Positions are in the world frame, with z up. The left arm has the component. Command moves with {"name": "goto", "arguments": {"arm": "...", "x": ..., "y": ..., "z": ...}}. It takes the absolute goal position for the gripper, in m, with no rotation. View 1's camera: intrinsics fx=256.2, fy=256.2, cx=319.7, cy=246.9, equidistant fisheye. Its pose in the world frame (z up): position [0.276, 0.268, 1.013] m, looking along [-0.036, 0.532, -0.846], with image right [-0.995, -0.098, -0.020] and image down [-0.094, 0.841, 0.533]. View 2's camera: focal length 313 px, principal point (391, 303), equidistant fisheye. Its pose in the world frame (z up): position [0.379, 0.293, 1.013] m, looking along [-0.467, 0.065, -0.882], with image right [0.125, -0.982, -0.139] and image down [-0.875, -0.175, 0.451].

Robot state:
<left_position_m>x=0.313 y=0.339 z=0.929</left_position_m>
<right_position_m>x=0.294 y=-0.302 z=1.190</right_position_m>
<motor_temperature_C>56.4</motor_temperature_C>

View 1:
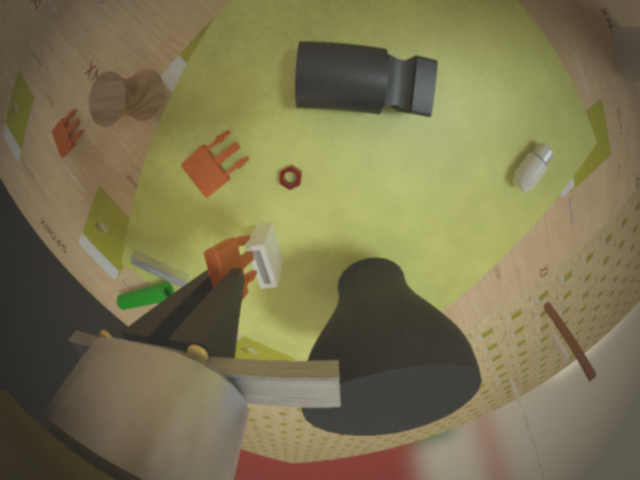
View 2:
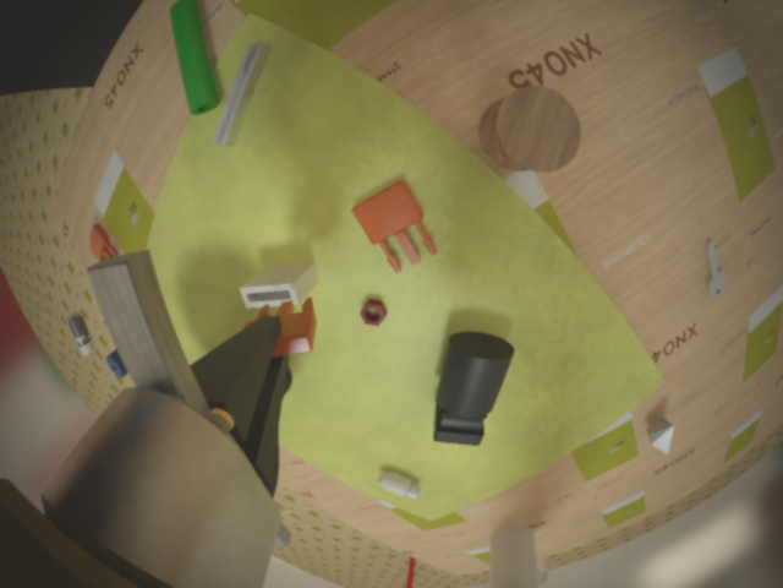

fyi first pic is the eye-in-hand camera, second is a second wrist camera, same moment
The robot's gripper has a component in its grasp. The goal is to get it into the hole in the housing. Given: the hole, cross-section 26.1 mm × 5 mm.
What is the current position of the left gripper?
x=0.313 y=0.339 z=0.929

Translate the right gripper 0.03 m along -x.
{"name": "goto", "arguments": {"arm": "right", "x": 0.264, "y": -0.302, "z": 1.190}}

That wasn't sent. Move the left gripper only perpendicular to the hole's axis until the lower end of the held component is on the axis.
{"name": "goto", "arguments": {"arm": "left", "x": 0.309, "y": 0.355, "z": 0.929}}
